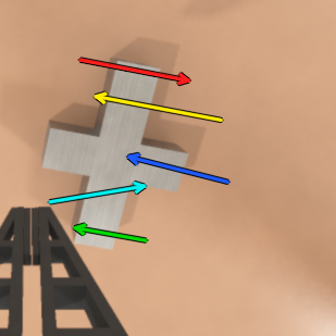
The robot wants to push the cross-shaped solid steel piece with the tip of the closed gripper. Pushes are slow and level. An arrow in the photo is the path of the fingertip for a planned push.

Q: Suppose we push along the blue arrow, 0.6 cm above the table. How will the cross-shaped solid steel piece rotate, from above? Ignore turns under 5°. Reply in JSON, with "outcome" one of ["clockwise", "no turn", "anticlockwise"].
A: {"outcome": "no turn"}
